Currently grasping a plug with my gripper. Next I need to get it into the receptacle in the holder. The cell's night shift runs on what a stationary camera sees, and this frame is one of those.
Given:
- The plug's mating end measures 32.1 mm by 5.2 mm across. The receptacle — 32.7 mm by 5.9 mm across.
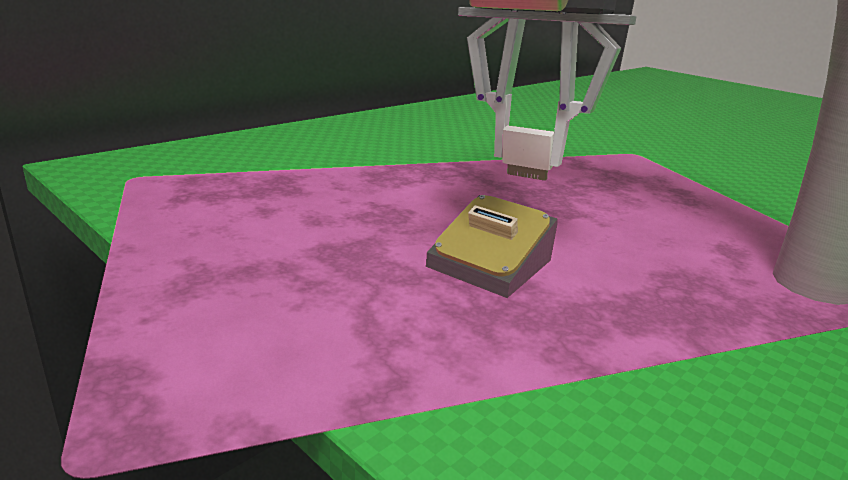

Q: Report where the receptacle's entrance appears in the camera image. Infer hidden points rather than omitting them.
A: (492, 215)

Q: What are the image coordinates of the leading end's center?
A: (527, 176)

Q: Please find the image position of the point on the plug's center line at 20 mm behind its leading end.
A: (527, 152)

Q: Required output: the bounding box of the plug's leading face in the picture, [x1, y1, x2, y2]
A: [507, 171, 547, 180]

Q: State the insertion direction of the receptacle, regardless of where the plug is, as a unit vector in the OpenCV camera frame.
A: [0.11, 0.75, 0.65]

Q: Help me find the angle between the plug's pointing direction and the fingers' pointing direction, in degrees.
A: 14

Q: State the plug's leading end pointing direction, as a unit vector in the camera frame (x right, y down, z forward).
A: [0.07, 0.83, 0.55]

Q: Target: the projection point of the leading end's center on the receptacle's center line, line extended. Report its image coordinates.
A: (491, 202)

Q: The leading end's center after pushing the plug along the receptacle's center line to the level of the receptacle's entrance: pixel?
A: (527, 188)

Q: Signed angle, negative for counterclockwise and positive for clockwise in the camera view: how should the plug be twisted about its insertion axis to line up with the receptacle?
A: 7°

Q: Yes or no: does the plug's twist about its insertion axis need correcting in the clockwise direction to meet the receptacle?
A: Yes

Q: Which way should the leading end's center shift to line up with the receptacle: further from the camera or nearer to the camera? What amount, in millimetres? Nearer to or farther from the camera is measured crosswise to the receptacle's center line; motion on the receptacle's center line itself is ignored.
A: 32.3 mm nearer

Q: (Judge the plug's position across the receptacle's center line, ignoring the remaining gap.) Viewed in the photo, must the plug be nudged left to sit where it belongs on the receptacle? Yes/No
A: Yes

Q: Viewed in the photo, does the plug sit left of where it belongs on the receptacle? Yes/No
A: No

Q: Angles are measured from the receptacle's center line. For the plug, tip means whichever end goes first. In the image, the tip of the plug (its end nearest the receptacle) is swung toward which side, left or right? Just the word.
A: left

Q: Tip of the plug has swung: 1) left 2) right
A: 1

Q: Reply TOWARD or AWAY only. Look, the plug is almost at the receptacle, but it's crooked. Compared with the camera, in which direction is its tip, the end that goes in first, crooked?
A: TOWARD

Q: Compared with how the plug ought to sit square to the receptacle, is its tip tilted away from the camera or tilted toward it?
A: Toward it

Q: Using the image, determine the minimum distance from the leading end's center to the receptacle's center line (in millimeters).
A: 42.0
